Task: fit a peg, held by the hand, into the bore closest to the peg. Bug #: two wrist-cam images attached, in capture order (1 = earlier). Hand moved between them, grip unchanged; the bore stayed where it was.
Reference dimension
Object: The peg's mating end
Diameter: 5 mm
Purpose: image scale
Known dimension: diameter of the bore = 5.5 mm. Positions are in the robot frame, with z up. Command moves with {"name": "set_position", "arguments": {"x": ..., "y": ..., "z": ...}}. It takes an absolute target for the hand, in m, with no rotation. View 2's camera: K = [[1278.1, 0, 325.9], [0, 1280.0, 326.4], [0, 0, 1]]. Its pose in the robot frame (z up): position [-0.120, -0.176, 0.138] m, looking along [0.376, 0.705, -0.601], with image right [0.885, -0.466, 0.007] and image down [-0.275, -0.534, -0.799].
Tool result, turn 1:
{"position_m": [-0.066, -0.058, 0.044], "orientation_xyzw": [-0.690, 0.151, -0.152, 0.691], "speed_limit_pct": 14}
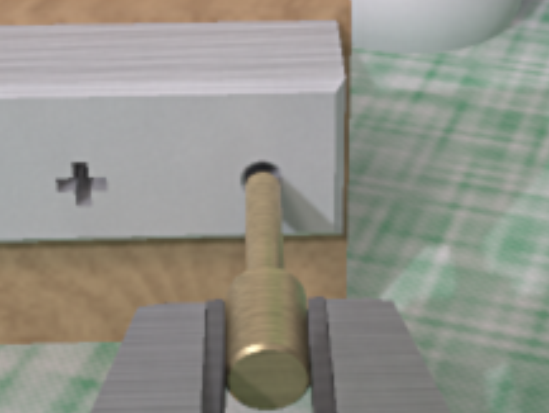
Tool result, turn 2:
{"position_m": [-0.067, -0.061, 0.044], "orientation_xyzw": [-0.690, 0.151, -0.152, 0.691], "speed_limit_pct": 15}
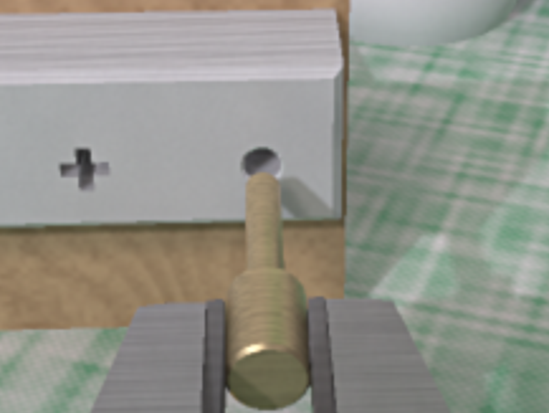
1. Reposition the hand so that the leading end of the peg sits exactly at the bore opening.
{"name": "set_position", "arguments": {"x": -0.065, "y": -0.056, "z": 0.044}}
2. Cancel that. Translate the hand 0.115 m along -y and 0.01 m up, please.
{"name": "set_position", "arguments": {"x": -0.067, "y": -0.176, "z": 0.054}}
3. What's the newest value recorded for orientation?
[-0.690, 0.151, -0.152, 0.691]
